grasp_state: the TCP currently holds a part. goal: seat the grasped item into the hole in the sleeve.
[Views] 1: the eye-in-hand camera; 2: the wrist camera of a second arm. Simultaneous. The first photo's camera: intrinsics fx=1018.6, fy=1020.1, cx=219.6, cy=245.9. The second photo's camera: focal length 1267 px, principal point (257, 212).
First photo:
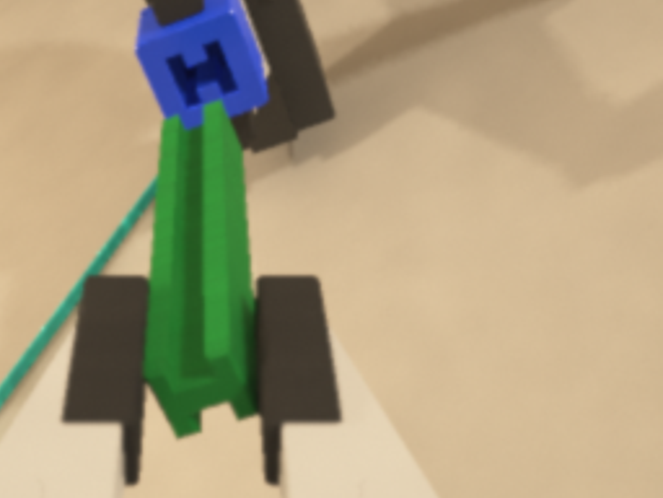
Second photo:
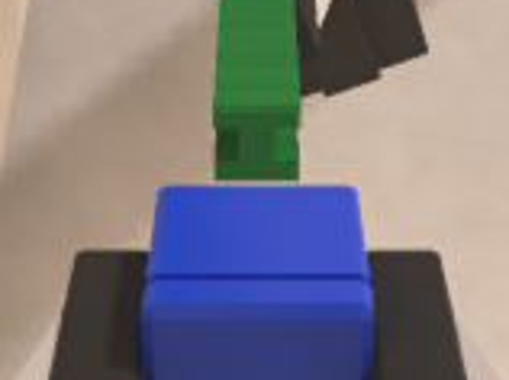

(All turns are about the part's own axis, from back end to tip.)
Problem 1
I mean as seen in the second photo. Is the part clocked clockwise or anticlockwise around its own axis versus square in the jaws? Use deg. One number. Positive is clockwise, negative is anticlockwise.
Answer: 22

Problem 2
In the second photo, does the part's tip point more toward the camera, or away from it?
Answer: Toward
